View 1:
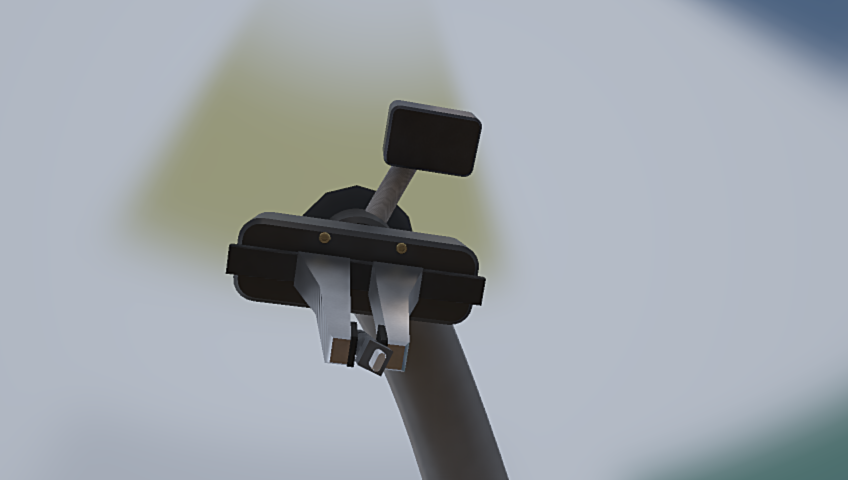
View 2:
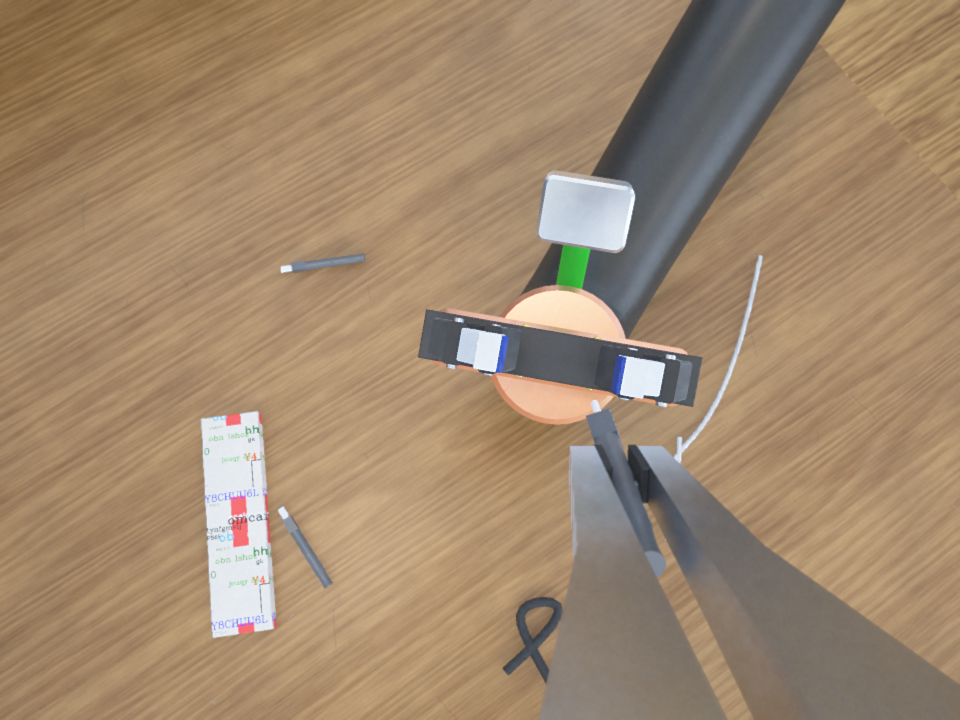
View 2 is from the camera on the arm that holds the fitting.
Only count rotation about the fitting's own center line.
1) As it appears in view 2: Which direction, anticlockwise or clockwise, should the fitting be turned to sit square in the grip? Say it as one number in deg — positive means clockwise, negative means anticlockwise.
20

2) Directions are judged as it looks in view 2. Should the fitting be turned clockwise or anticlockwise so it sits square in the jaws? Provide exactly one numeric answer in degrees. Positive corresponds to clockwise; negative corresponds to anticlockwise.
20

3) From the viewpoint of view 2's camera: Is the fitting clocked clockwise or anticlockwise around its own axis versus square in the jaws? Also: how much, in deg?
anticlockwise, 20 deg

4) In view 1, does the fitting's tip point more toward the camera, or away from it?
toward
